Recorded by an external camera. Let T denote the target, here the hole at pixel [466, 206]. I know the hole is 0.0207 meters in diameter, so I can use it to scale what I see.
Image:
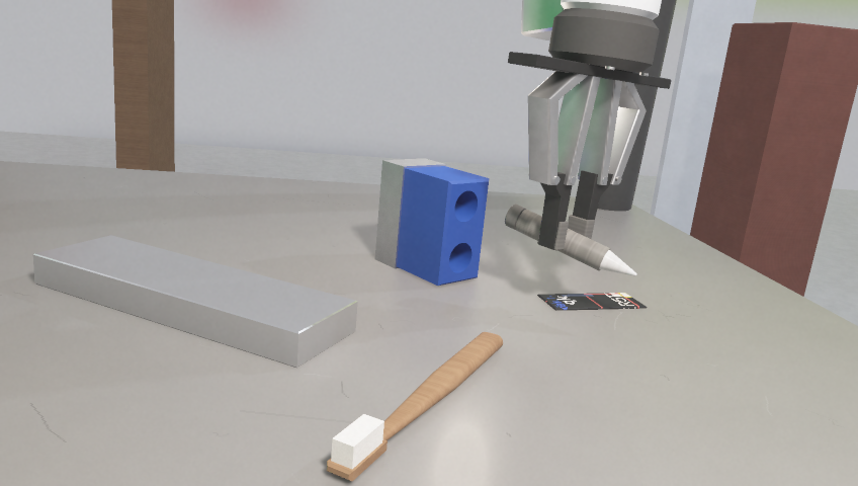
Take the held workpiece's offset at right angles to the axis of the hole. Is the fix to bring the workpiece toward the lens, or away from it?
Toward the lens, 13.1 mm.
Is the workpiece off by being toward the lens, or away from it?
Away from the lens, 13.1 mm.
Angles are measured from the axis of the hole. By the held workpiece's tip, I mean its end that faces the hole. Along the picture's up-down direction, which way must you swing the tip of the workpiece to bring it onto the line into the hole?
Downward
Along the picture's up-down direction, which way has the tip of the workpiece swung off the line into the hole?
Upward
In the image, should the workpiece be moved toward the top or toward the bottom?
Bottom
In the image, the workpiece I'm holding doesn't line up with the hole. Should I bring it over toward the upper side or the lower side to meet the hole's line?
lower
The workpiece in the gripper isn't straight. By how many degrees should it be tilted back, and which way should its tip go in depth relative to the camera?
22°, tip away from the camera
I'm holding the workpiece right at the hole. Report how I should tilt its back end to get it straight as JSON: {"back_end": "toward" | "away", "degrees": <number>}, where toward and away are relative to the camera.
{"back_end": "toward", "degrees": 22}
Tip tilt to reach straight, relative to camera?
22° away from the camera.
